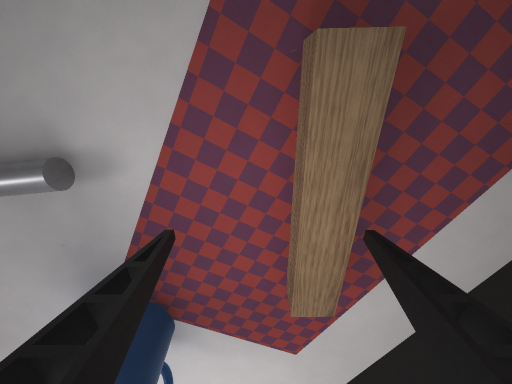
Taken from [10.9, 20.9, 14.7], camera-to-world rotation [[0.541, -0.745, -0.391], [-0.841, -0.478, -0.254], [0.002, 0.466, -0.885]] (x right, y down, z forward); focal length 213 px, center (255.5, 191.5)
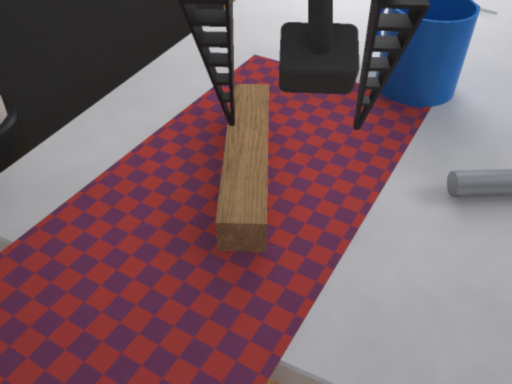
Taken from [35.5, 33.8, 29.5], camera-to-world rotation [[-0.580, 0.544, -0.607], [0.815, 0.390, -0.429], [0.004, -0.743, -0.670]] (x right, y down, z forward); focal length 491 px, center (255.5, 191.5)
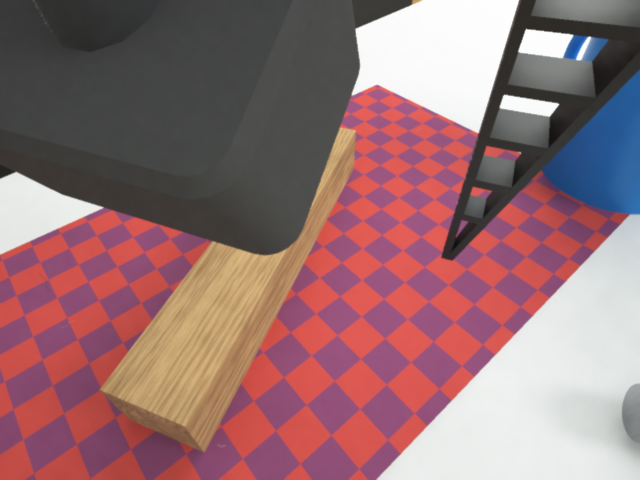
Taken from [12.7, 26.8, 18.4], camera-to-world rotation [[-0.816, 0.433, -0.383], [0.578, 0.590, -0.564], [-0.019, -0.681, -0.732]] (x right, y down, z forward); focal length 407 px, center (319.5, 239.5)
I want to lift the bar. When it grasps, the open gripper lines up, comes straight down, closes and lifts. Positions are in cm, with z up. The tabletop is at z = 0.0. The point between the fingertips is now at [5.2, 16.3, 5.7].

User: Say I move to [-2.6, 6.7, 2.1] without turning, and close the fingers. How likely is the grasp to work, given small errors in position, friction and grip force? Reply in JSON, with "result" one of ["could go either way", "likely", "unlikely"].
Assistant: {"result": "could go either way"}
